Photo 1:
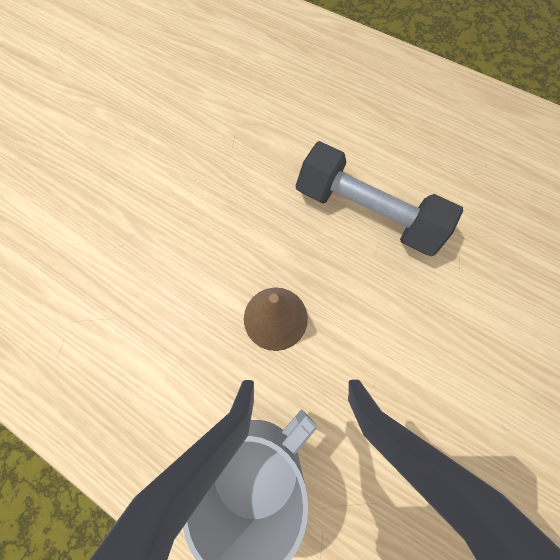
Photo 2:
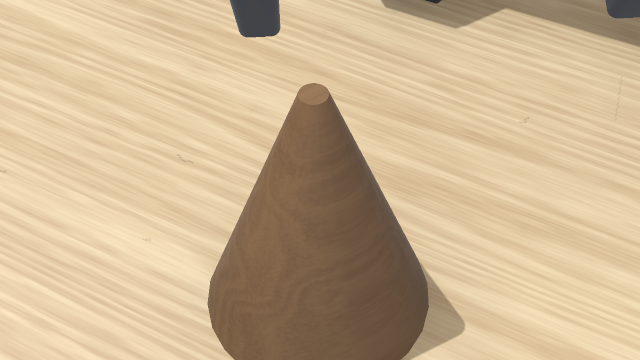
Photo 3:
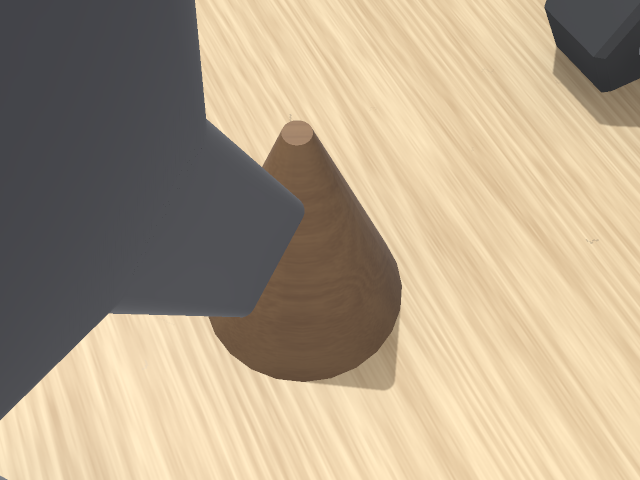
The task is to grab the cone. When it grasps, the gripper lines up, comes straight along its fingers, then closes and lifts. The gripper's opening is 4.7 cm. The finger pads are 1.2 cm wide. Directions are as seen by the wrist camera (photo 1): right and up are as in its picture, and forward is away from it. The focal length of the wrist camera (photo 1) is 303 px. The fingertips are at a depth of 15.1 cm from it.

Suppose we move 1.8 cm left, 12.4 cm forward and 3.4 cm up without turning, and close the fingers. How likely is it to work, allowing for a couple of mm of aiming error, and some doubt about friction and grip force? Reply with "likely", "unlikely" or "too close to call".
likely

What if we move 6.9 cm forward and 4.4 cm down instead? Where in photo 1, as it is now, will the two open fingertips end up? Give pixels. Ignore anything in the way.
(262, 417) and (326, 416)

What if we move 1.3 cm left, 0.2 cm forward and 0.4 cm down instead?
(228, 398) and (321, 398)
